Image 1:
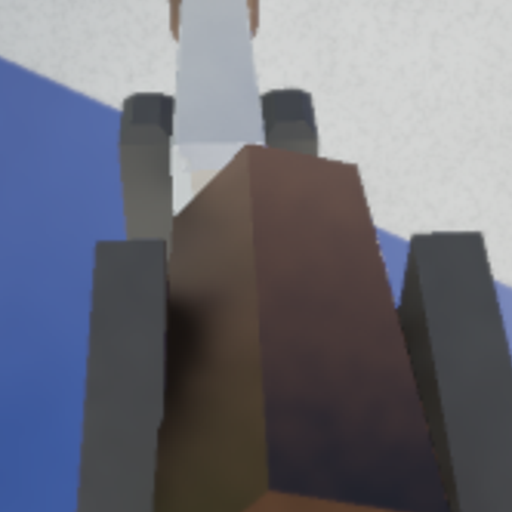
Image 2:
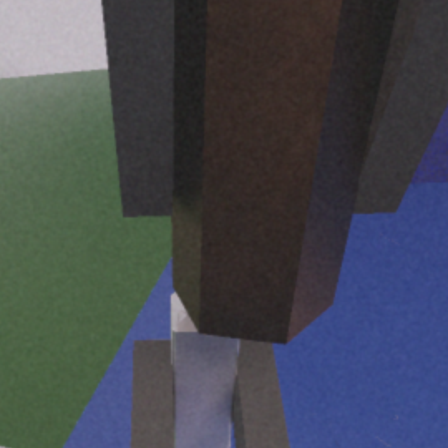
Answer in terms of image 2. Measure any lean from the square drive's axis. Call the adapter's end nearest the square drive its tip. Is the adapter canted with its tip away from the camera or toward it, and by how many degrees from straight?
Tip away from the camera, 2°

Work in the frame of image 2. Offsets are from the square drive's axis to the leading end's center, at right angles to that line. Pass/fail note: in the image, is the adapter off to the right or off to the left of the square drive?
Off to the right

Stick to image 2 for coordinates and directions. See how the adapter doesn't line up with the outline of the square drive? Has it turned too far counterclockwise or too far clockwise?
counterclockwise

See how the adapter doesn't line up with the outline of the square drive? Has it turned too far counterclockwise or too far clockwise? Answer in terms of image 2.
counterclockwise

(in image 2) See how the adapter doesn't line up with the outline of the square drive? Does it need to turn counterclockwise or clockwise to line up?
clockwise

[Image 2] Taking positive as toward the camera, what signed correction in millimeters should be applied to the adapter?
-2.7 mm

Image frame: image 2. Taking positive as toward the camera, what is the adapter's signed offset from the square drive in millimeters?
+2.7 mm
